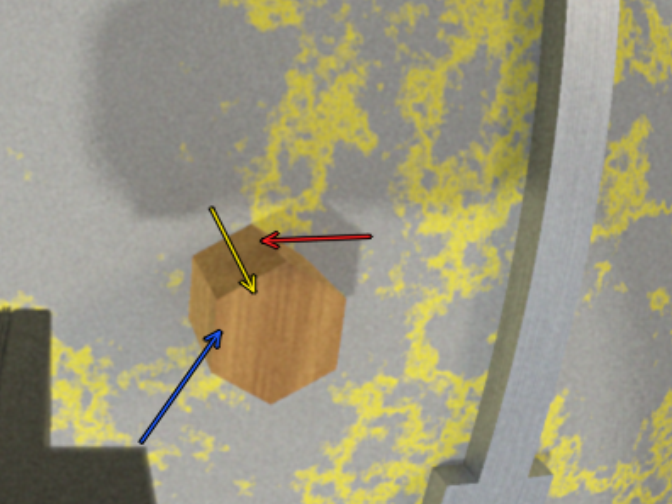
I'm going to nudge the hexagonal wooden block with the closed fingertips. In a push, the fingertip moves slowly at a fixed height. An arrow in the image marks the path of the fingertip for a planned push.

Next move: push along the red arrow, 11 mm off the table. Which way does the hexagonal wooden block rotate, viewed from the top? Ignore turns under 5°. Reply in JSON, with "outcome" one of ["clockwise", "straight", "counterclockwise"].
{"outcome": "counterclockwise"}
